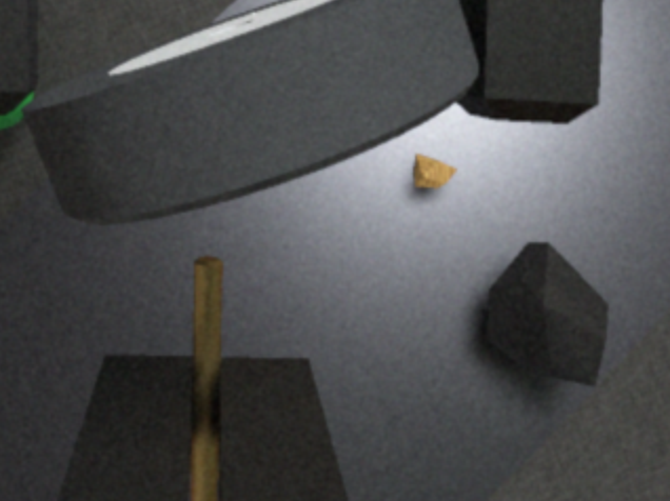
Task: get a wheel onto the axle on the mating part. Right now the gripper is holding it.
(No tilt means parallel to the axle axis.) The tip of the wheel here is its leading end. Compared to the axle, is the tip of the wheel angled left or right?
Right.
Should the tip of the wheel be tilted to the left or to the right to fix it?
The tip should be tilted to the left.
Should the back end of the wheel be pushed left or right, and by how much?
Right, 21°
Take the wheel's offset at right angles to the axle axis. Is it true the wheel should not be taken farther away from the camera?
No
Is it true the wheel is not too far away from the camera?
Yes
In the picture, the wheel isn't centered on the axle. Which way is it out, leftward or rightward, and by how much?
Rightward, 5.6 mm
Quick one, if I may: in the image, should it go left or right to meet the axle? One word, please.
left
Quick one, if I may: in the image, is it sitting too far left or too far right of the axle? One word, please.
right
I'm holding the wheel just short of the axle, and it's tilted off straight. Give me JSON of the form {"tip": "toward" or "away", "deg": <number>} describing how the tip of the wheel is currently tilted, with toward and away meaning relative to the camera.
{"tip": "away", "deg": 3}
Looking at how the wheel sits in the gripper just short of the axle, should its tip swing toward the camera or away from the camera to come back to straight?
Its tip should swing 3° toward the camera.
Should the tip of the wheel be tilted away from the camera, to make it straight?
No
